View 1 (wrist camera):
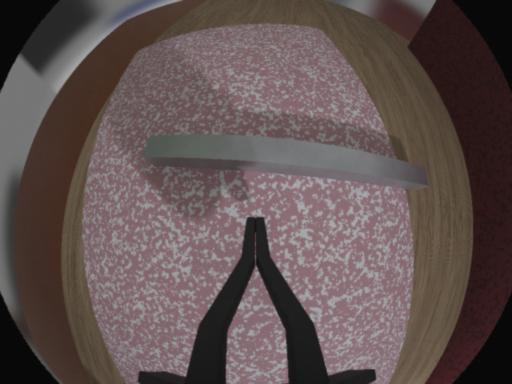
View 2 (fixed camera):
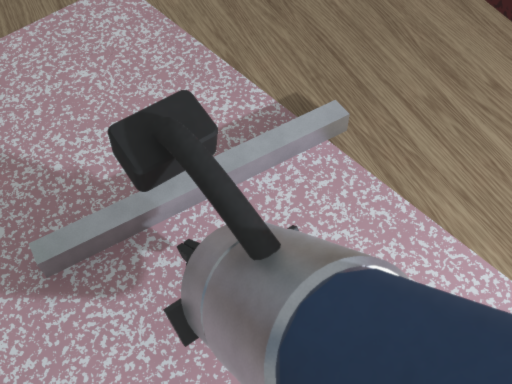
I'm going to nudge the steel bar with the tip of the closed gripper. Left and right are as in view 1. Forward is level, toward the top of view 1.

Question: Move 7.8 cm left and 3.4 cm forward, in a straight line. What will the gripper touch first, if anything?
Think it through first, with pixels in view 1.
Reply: Path of the gripper's tip: (255, 223) to (154, 175)
Height above the table: 1.5 cm to 1.5 cm
Nothing is in the way.
Answer: Nothing
